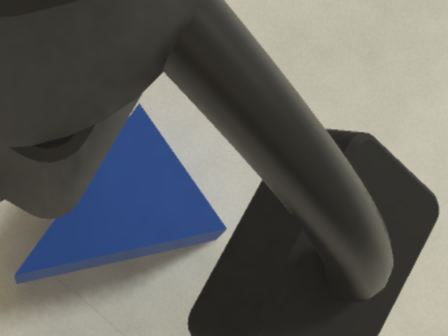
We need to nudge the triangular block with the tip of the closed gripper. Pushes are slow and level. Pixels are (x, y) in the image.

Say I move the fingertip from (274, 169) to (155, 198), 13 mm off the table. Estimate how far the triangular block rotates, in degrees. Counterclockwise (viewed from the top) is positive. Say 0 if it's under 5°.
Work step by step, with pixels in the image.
In the image, it goes mostly left.
The center of mass is at (124, 208).
The push's line passes through the center of mass.
Pushing left, through the center of mass, slides it with almost no turn.
Answer: 0
